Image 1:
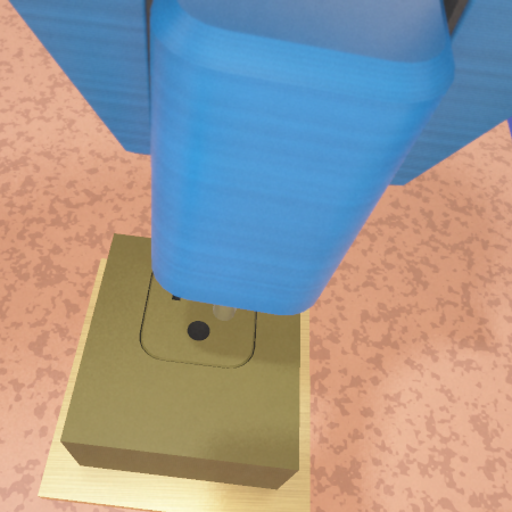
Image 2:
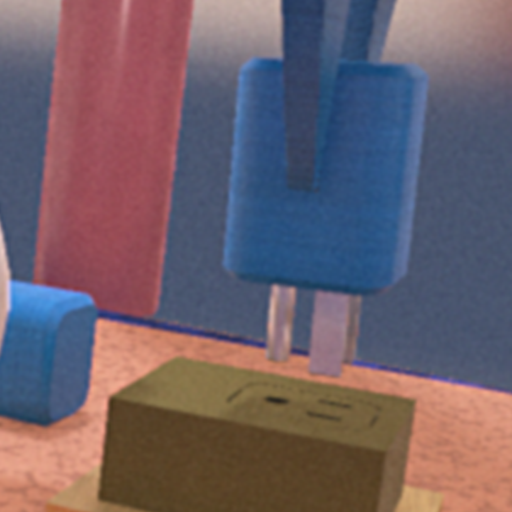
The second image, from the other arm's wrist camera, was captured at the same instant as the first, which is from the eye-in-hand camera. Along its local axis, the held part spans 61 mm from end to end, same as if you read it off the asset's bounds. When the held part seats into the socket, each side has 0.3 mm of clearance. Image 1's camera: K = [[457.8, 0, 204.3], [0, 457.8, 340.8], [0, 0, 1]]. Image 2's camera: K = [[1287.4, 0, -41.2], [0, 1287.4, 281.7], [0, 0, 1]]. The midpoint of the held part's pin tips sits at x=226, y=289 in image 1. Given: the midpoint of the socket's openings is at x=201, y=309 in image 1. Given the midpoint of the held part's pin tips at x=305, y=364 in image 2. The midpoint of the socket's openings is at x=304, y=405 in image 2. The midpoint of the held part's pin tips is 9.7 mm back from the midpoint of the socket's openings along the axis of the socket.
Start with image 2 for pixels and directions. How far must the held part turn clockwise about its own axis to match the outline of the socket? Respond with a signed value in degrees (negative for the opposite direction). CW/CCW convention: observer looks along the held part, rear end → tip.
-1

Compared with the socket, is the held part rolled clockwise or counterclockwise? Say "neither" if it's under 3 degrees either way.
neither

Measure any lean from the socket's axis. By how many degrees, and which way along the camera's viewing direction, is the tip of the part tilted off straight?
2° away from the camera

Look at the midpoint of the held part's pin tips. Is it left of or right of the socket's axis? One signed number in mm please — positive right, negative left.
-0.9

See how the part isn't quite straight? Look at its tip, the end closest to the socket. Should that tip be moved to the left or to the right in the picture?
Left

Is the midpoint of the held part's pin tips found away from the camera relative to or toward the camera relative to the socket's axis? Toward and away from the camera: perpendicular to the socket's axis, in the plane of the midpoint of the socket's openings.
toward

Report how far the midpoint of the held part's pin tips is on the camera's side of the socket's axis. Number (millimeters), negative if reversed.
5.0
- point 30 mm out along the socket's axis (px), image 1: x=210, y=222
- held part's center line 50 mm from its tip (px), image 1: x=285, y=69
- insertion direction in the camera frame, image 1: [-0.06, 0.46, 0.88]
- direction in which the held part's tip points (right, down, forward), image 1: [-0.10, 0.44, 0.89]
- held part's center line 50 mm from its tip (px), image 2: x=330, y=119
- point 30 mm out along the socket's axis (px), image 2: x=323, y=264
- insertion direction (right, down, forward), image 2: [-0.09, 0.98, 0.17]
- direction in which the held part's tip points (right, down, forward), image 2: [-0.04, 0.98, 0.20]
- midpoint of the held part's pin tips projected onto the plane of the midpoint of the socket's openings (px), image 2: x=299, y=410
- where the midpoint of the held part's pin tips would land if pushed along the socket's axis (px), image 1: x=222, y=312
